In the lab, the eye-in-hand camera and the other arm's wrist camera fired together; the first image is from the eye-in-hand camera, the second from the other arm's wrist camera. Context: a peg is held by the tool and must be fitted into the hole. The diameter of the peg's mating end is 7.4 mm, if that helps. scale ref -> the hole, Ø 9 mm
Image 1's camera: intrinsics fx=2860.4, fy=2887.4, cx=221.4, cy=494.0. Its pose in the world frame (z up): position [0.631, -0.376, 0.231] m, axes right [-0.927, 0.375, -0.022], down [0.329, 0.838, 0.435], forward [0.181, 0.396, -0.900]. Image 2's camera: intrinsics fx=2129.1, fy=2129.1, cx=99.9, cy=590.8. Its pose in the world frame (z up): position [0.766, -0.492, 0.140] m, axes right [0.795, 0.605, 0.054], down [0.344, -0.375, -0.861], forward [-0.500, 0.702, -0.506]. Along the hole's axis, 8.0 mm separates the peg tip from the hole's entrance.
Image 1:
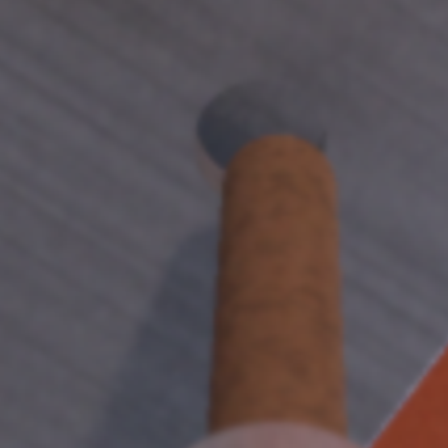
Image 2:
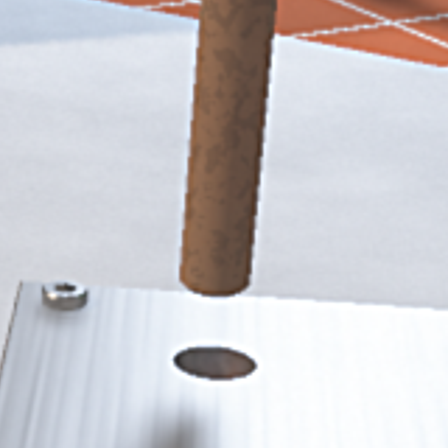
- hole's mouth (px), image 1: [259, 144]
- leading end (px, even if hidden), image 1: [279, 186]
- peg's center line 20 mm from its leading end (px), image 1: [278, 302]
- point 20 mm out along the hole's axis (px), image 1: [256, 252]
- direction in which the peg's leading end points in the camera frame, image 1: [0.02, -0.44, 0.90]
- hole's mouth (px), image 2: [215, 362]
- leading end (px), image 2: [214, 286]
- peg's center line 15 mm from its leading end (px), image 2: [226, 147]
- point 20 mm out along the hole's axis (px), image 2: [231, 180]
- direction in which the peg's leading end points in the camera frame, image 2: [-0.05, 0.86, 0.51]
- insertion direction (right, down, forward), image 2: [-0.05, 0.86, 0.51]
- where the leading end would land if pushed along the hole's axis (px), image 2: [207, 357]
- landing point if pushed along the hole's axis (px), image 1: [279, 145]
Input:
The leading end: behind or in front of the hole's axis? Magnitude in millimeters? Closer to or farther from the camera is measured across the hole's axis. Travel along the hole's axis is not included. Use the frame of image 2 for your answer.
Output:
1 mm behind
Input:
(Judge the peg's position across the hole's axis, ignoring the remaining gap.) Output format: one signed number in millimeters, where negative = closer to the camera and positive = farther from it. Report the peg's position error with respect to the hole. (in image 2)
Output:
1
